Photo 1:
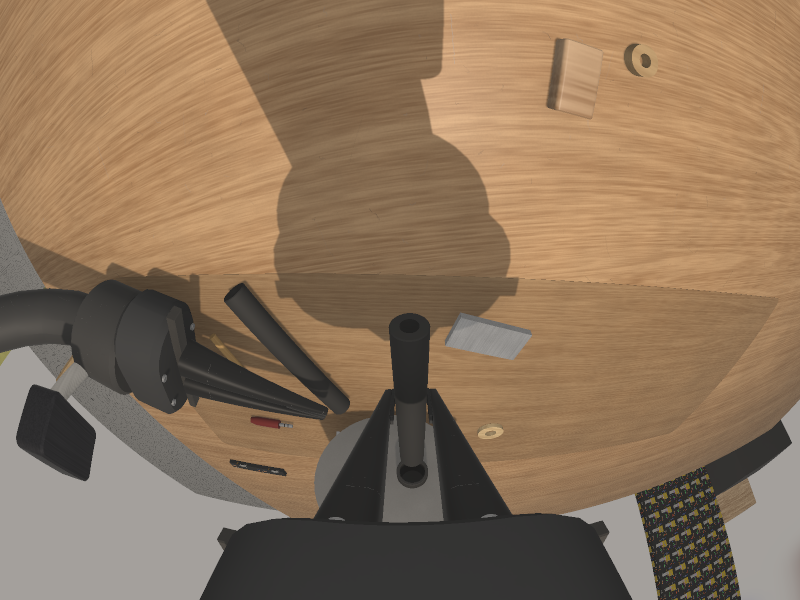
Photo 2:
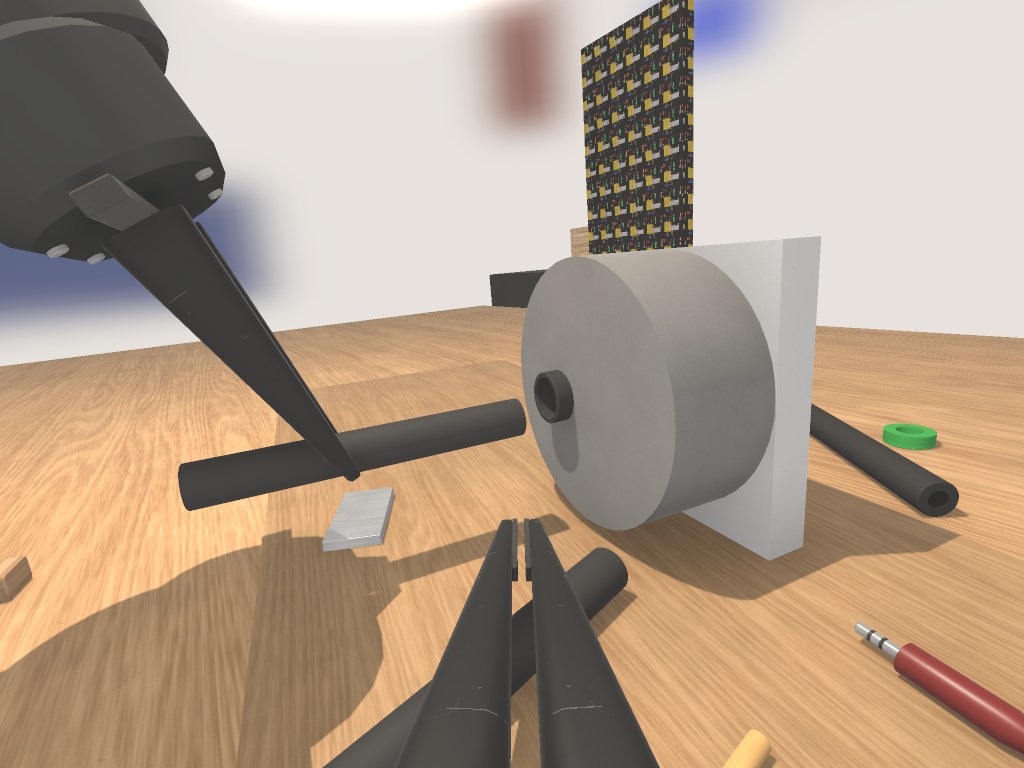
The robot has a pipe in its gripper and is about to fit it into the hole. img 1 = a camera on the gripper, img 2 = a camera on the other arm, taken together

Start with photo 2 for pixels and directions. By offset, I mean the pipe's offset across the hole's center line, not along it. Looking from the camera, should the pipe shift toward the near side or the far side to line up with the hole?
Near side

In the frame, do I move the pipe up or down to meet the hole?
up

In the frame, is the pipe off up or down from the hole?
down

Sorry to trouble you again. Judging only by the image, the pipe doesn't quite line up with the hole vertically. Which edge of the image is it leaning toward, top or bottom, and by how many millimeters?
Bottom, 5.6 mm
